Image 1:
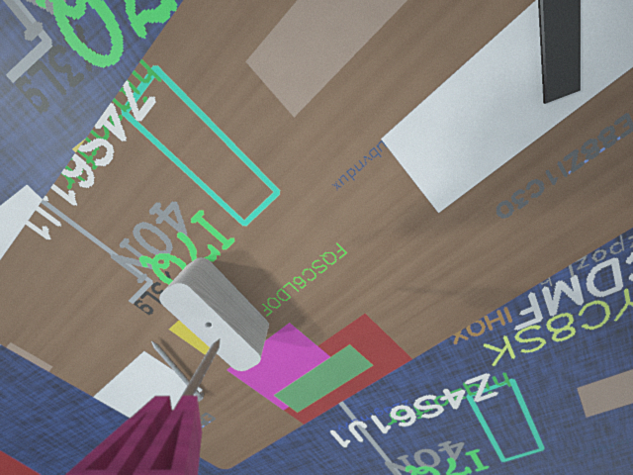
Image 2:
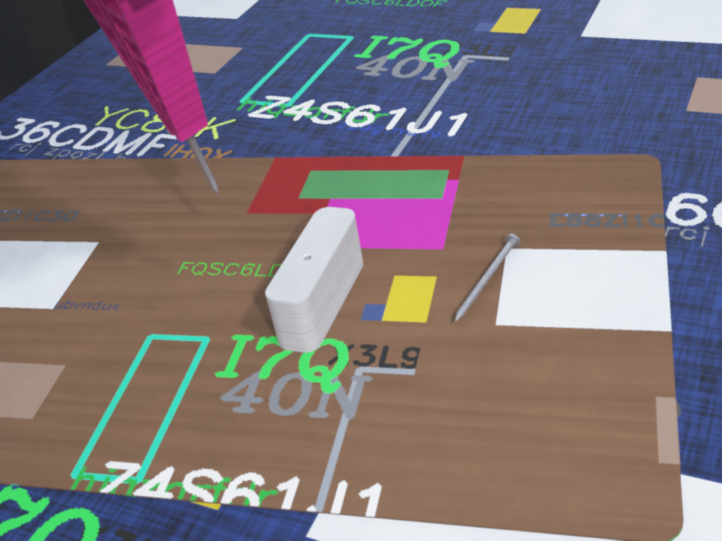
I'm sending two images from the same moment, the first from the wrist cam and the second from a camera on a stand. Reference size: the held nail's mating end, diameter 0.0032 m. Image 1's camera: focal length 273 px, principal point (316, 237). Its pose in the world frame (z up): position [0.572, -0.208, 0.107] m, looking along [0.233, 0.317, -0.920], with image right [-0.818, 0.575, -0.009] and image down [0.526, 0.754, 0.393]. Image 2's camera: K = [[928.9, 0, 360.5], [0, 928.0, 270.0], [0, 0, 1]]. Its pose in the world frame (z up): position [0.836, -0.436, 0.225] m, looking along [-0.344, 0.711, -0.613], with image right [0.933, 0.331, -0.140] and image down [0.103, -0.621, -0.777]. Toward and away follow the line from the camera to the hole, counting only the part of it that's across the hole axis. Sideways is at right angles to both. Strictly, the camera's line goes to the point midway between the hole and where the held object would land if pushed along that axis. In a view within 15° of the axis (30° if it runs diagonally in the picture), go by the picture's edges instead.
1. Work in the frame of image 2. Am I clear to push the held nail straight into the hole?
Not yet. Swing the held nail's back end 8° right and 3° farther from the camera, pivoting on its tip. Move the held nail 29 mm right and 10 mm closer to the camera. Then push it straight in.

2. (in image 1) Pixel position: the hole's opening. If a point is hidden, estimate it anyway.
(208, 325)

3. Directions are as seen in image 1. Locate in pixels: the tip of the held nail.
(219, 338)

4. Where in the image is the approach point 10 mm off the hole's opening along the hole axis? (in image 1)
(201, 338)

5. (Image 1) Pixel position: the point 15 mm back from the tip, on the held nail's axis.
(204, 366)

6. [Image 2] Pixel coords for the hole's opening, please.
(306, 257)

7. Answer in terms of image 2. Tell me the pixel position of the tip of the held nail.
(217, 194)

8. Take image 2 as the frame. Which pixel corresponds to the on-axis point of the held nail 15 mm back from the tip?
(203, 165)

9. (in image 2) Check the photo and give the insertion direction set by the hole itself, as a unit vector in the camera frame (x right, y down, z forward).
[0.14, 0.78, 0.61]

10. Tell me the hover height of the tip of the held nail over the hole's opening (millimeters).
34

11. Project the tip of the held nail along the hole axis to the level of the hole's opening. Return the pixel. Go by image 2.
(236, 260)

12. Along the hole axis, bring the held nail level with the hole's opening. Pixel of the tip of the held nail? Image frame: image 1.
(242, 288)
